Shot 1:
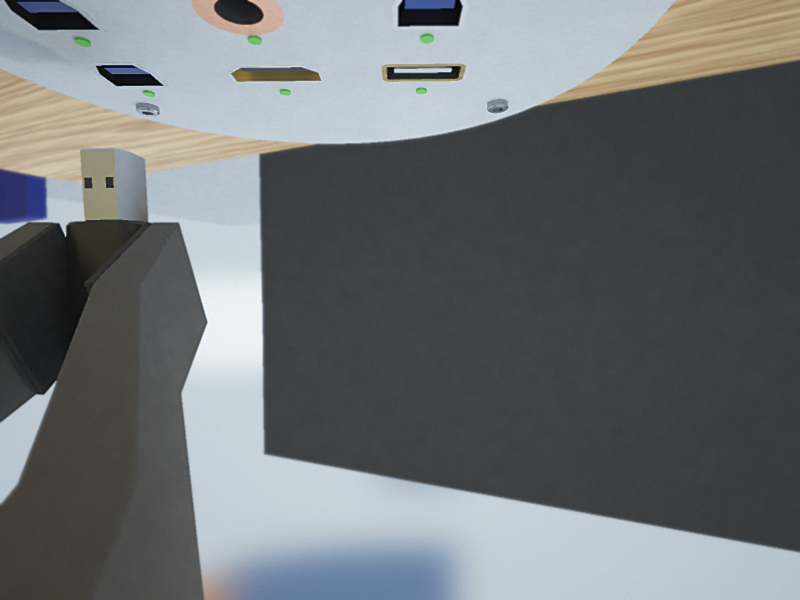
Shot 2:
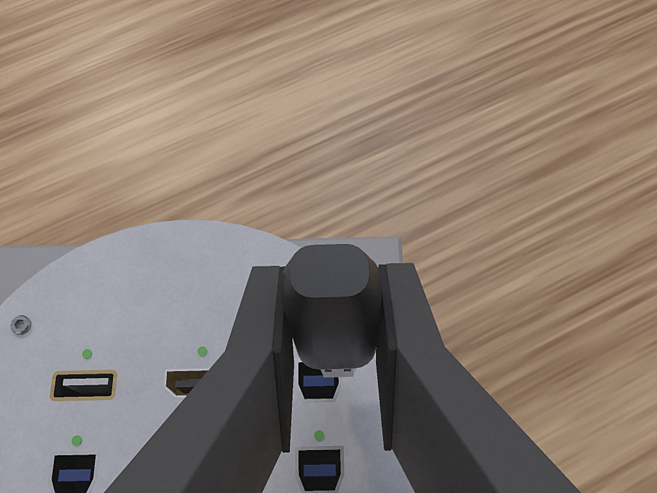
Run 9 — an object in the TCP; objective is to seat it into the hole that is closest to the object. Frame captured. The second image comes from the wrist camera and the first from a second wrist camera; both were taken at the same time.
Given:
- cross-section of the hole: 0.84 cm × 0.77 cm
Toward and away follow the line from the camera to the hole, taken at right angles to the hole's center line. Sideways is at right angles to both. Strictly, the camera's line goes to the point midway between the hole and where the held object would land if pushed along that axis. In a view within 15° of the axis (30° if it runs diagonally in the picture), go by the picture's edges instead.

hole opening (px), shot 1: (127, 75)
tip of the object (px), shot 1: (110, 153)
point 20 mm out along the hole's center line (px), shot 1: (130, 195)
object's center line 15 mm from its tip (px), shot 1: (115, 240)
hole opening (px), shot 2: (318, 380)
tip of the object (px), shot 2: (338, 358)
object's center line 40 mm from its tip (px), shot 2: (330, 285)
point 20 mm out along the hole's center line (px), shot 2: (314, 360)
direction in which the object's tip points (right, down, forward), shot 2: [0.04, 0.41, 0.91]
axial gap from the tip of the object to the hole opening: 12.3 mm
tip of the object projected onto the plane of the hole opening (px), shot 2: (338, 371)
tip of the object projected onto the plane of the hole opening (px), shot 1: (108, 80)

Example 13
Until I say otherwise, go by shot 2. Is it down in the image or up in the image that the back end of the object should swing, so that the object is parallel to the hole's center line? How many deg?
down, 2°

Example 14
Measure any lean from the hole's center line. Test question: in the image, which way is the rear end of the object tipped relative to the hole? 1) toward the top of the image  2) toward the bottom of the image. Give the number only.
1

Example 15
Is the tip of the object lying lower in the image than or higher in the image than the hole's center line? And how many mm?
higher, 1.9 mm

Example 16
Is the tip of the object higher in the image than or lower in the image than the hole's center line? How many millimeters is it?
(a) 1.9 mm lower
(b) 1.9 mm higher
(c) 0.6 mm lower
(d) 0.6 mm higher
b

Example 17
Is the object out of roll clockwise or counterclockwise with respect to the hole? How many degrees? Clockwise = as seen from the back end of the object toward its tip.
0°

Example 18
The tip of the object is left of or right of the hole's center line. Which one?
right

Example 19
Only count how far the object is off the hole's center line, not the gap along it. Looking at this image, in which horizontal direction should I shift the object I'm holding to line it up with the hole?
To the left.

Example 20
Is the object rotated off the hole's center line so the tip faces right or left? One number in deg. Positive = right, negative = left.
1
